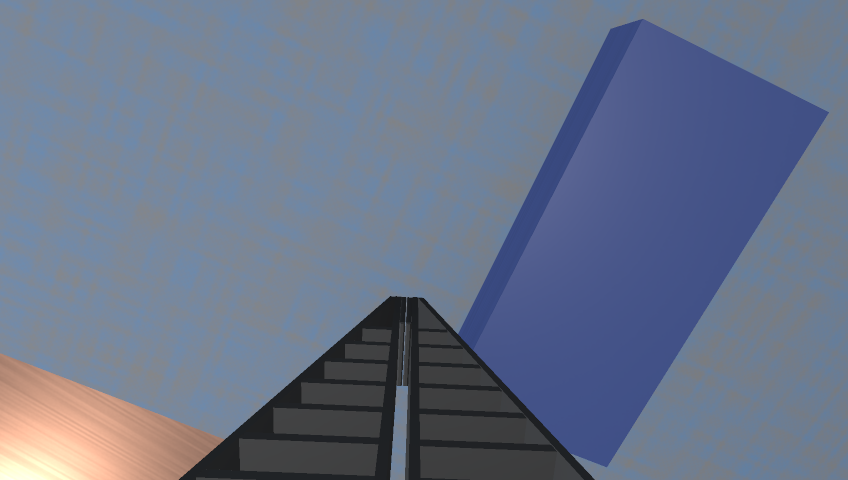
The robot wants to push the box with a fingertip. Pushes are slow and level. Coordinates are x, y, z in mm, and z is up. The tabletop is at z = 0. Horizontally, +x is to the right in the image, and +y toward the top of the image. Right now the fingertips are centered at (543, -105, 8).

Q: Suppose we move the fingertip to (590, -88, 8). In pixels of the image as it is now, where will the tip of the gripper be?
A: (575, 268)

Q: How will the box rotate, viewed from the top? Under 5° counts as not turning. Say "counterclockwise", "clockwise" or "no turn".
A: counterclockwise
